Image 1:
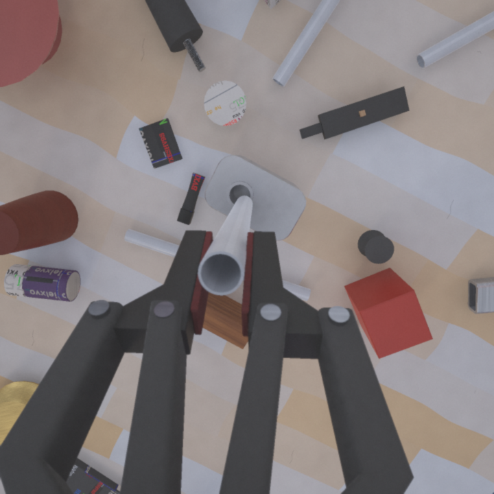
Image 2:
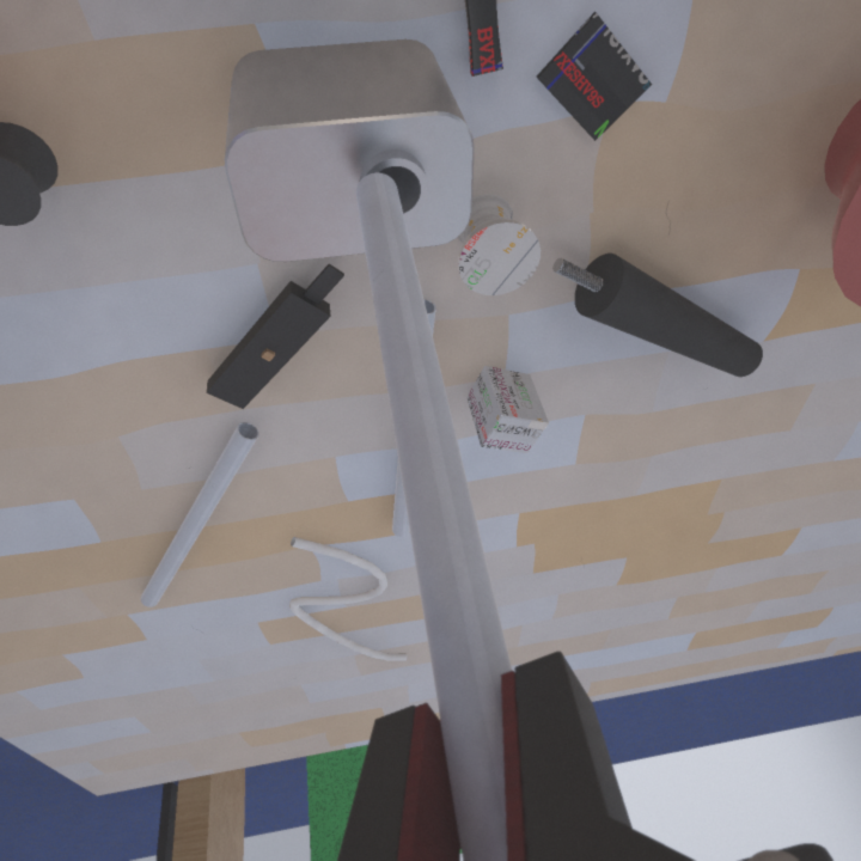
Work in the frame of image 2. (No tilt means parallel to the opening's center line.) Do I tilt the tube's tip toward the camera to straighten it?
No.
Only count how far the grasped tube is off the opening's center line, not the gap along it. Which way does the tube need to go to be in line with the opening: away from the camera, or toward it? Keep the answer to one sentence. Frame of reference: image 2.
It needs to go away from the camera.
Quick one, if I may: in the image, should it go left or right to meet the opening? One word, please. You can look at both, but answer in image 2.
right
